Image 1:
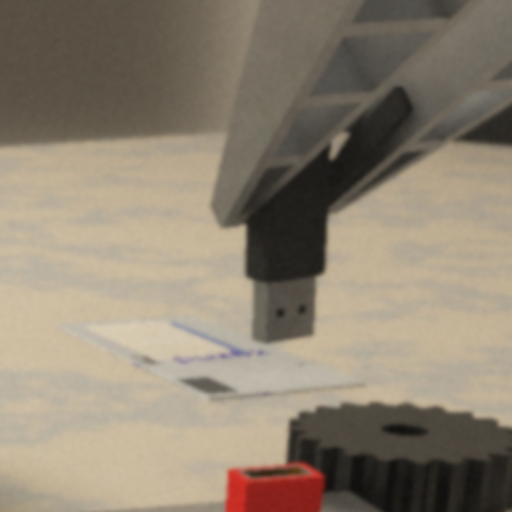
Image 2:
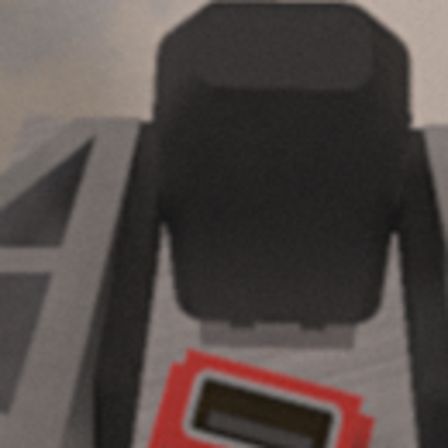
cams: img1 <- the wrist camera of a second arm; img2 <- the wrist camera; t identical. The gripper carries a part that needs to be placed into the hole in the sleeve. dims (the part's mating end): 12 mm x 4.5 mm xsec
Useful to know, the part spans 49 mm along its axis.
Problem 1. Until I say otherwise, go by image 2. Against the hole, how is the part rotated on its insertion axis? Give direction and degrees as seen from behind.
Anticlockwise 13°
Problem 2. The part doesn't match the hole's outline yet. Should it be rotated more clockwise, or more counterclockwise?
It should be rotated more clockwise.
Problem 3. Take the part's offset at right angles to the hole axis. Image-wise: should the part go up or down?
Down
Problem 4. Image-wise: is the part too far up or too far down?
Too far up
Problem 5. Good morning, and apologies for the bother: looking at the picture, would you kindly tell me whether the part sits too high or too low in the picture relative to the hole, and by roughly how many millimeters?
Too high, by 0.9 mm
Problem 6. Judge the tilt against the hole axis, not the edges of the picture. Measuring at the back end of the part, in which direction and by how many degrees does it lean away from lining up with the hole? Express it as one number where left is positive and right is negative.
+3°
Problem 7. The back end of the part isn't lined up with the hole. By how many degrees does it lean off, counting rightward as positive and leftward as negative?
-3°
